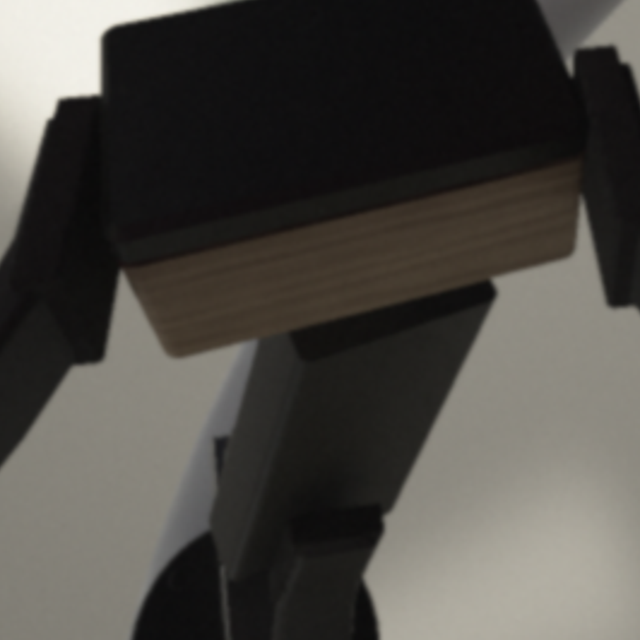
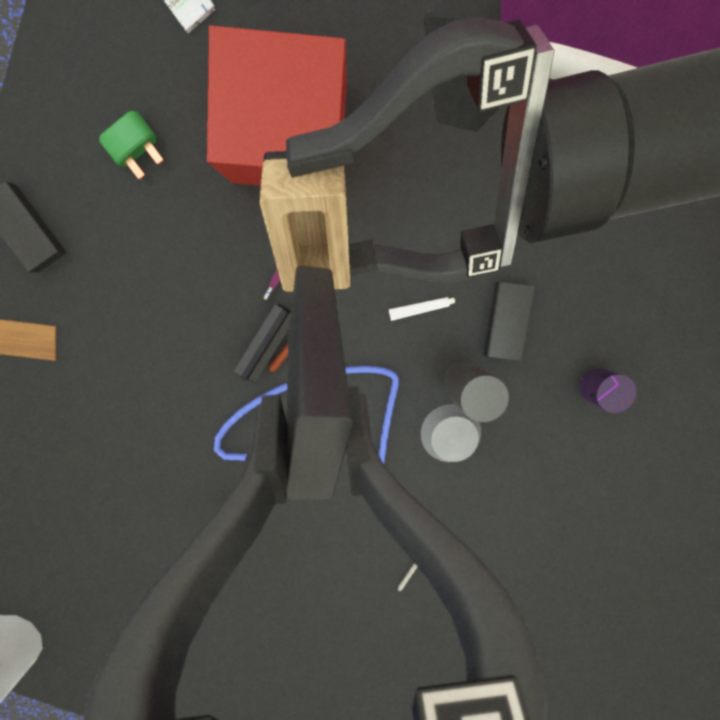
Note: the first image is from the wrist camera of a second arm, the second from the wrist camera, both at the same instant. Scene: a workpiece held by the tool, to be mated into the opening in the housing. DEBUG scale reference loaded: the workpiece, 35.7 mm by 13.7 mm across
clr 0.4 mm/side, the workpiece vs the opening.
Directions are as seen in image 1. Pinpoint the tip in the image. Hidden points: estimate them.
[388, 291]
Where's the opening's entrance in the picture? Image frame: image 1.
[356, 203]
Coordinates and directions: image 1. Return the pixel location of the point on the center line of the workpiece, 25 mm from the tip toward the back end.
[355, 379]
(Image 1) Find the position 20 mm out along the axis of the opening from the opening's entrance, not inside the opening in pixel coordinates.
[369, 276]
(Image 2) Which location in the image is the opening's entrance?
[310, 249]
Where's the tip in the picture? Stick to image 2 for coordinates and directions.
[309, 307]
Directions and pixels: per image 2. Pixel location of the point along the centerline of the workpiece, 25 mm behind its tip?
[311, 347]
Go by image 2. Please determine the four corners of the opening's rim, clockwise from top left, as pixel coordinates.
[285, 216], [324, 214], [331, 277], [299, 279]
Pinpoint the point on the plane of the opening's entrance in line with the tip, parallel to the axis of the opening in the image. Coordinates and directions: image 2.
[309, 254]
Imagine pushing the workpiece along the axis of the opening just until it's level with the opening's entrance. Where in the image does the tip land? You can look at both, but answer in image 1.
[373, 193]
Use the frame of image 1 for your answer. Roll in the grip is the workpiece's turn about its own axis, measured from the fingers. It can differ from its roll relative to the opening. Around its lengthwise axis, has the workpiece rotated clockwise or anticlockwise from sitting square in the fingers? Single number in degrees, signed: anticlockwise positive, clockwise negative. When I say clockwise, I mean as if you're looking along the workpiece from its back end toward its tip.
-14
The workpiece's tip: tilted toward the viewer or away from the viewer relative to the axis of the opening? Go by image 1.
Away
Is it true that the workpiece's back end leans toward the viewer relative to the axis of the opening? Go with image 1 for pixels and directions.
Yes
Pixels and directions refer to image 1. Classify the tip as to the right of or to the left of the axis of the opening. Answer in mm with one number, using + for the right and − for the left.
3
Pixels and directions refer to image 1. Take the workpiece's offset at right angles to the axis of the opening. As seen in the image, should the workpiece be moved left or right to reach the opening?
Left
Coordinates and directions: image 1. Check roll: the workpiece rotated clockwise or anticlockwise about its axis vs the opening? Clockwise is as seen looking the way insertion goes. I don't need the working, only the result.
Clockwise
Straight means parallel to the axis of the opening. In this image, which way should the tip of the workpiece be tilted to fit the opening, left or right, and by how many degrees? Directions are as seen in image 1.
Left, 19 degrees
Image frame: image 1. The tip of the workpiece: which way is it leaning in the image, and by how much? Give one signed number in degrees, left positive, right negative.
-19°
